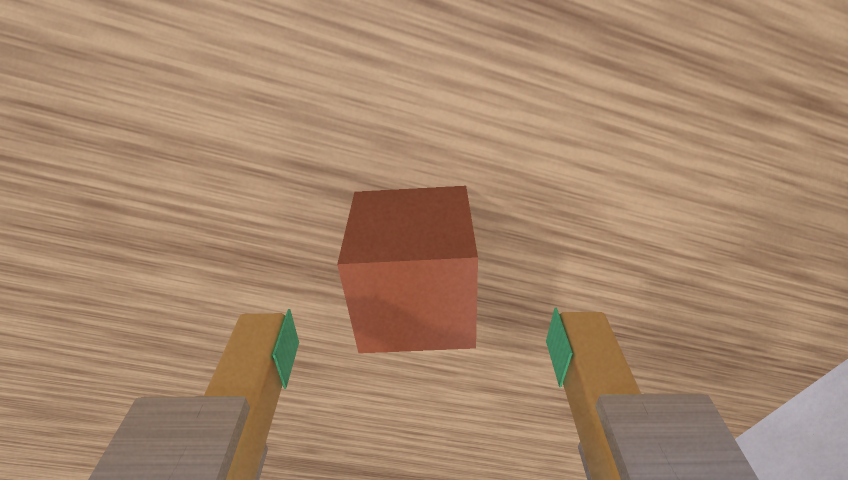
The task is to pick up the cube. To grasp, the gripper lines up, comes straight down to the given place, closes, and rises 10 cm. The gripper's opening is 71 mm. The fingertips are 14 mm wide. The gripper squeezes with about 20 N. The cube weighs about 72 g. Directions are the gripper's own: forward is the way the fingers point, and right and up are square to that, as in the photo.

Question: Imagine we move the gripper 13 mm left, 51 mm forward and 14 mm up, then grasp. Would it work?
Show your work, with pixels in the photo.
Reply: Open fingertips: (283, 188) and (484, 187)
Their height above the table: 12 mm
Way in: clear.
The fingers overlap it by 31 mm from their tips.
They meet a corner or a slope.
That's too steep for friction to hold.
Answer: No

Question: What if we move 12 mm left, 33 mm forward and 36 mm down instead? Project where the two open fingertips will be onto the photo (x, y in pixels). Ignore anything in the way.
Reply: (299, 325) and (481, 324)

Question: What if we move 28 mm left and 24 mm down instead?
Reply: (219, 378) and (447, 377)

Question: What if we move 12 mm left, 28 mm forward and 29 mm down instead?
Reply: (294, 321) and (484, 320)

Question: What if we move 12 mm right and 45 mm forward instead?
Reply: (357, 230) and (553, 229)

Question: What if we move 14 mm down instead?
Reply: (305, 358) and (543, 357)

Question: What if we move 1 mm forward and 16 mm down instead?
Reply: (305, 358) and (539, 356)
